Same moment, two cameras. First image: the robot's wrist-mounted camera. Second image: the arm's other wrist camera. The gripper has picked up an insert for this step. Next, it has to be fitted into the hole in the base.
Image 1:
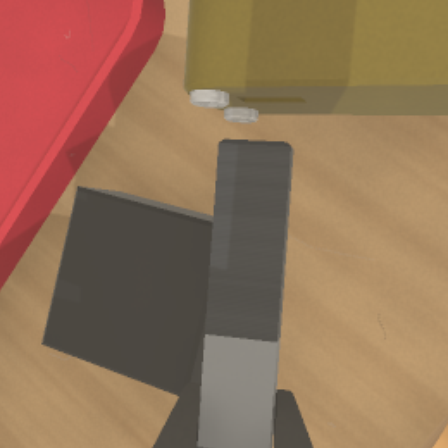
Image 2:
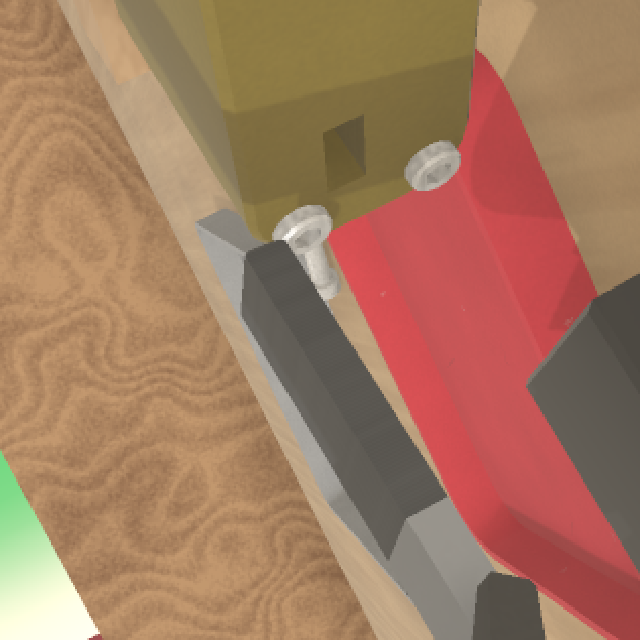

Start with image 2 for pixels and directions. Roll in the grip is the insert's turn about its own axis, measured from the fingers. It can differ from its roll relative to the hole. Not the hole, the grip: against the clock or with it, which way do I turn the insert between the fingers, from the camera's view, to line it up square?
with
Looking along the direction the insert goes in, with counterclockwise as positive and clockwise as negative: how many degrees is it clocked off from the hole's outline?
-9.1°
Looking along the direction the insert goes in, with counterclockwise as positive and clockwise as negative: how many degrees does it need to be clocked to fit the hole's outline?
9.1°
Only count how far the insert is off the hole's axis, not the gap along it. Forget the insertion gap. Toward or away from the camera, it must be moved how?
Away from the camera
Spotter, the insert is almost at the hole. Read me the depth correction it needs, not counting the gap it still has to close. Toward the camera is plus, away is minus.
-5.5 mm
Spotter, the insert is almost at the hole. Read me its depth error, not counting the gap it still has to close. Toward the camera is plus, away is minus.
+5.5 mm
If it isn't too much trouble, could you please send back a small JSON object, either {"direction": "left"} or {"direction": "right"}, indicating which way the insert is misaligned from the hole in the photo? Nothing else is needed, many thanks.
{"direction": "left"}
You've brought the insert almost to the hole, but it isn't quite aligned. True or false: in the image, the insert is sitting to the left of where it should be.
True
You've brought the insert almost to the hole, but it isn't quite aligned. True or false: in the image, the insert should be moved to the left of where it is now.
False
